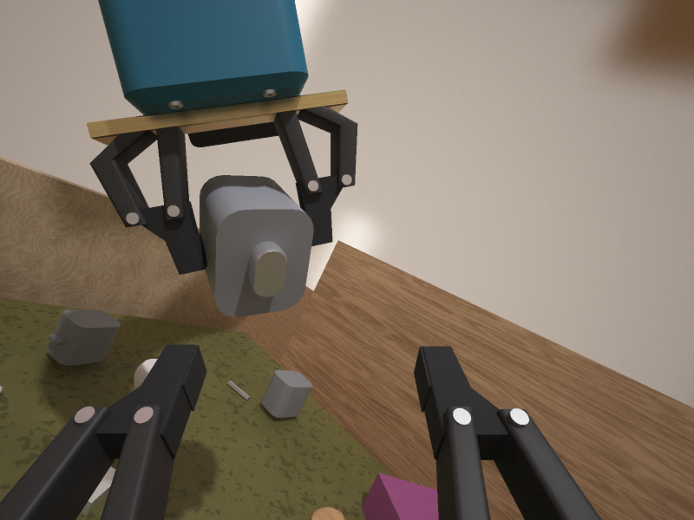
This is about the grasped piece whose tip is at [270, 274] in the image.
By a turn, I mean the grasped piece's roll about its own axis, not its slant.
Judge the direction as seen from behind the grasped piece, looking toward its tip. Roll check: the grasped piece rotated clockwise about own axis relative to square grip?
no
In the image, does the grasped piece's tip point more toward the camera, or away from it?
toward
